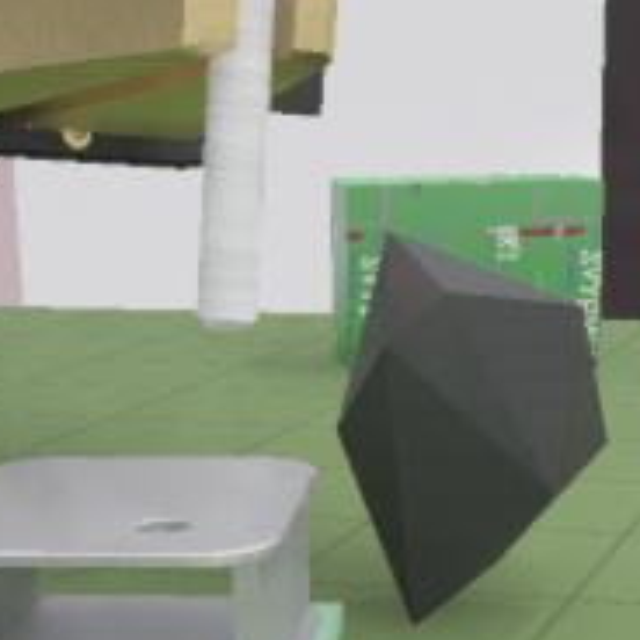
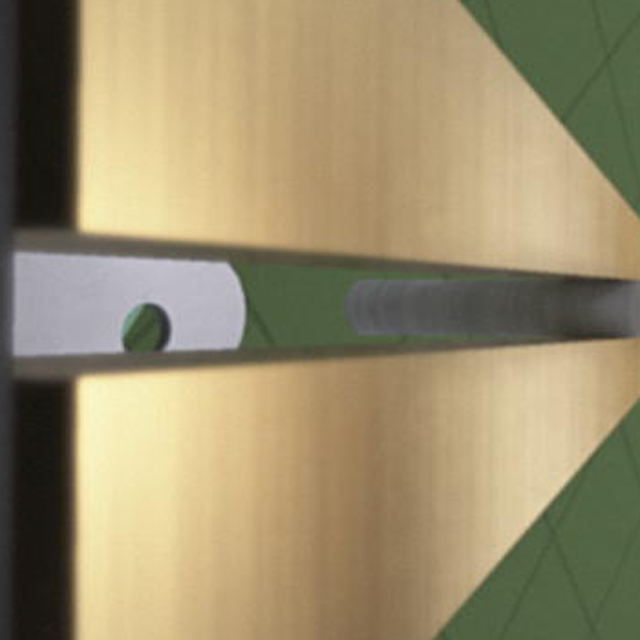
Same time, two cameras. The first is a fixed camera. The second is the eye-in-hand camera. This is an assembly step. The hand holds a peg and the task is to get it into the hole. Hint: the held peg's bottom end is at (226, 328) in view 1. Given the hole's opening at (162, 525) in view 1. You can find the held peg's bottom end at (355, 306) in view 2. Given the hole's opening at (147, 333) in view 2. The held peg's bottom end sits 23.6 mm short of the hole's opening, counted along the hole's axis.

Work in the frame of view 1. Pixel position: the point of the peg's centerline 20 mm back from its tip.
(235, 144)
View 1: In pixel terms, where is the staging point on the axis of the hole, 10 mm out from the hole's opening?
(159, 442)
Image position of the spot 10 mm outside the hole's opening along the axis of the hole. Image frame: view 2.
(215, 341)
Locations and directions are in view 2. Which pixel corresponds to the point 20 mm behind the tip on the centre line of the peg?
(498, 307)
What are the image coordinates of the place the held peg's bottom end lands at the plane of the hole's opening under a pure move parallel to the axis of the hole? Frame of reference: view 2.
(197, 288)
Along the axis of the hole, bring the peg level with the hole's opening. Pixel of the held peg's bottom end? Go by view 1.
(233, 531)
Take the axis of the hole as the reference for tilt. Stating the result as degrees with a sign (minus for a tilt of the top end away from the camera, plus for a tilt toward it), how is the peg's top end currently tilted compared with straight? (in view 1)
-2°
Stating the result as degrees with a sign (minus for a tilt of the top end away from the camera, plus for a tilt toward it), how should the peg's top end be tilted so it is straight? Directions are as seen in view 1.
+2°
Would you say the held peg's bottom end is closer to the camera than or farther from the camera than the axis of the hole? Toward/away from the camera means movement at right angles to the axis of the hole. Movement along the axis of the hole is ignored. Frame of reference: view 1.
Closer
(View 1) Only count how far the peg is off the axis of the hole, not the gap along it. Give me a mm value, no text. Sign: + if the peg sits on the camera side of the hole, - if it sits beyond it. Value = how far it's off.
4.4
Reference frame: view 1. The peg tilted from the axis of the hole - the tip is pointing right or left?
Left
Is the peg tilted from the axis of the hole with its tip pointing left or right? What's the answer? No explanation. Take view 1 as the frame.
Left
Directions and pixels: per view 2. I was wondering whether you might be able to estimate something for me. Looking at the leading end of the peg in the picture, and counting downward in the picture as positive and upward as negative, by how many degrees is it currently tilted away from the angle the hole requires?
+5°
